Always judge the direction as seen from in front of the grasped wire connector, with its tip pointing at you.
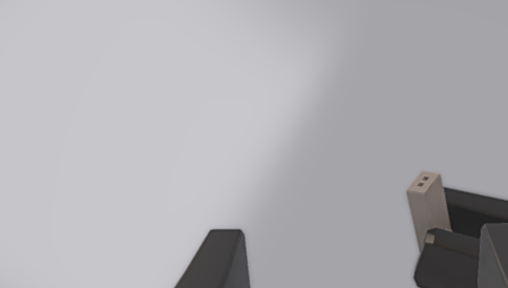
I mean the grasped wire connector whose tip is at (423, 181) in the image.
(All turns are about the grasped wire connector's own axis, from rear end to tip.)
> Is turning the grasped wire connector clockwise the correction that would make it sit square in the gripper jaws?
no
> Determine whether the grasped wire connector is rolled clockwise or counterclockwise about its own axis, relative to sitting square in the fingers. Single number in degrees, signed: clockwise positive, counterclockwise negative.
20
